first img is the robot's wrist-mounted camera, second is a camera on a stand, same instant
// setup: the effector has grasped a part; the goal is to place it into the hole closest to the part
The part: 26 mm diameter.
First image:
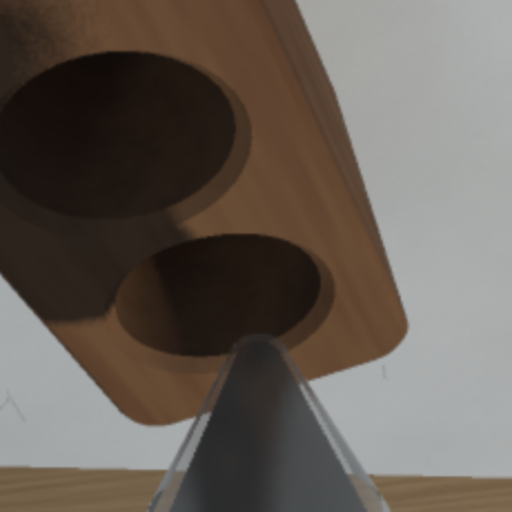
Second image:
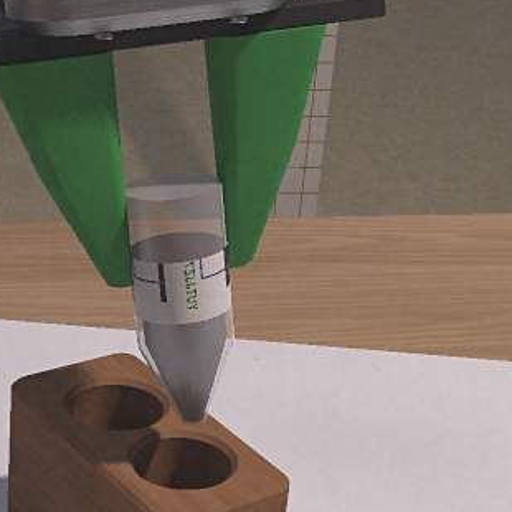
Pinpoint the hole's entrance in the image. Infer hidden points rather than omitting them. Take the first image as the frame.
[220, 308]
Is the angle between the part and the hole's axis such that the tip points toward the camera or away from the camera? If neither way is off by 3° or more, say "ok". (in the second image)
toward
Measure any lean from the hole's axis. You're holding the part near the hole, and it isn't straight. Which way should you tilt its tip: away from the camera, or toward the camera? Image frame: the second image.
away
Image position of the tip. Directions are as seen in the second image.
[193, 420]
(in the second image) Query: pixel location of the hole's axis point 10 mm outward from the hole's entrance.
[185, 427]
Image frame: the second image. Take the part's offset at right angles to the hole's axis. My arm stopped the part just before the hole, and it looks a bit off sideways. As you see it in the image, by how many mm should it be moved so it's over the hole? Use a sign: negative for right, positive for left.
+2.1 mm
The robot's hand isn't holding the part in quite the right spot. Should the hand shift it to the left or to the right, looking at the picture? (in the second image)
It should shift it to the left.
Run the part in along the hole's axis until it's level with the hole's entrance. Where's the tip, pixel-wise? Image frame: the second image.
[190, 450]
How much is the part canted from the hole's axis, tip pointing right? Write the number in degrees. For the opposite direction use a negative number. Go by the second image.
9.5
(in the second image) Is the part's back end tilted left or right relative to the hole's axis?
left
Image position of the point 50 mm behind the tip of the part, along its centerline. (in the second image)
[177, 247]
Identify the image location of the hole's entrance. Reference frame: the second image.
[182, 458]
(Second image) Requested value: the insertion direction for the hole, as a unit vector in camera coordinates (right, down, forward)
[-0.10, 0.91, 0.40]
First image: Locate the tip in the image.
[258, 351]
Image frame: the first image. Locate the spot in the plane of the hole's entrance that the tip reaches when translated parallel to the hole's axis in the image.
[246, 286]
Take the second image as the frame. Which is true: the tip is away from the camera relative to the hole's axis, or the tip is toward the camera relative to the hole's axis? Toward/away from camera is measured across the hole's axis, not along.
away
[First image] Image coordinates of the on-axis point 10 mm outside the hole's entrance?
[231, 377]
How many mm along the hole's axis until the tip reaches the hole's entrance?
9.5 mm
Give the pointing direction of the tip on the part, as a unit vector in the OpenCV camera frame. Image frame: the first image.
[0.02, -0.51, 0.86]
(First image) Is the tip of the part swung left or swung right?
It's swung right.
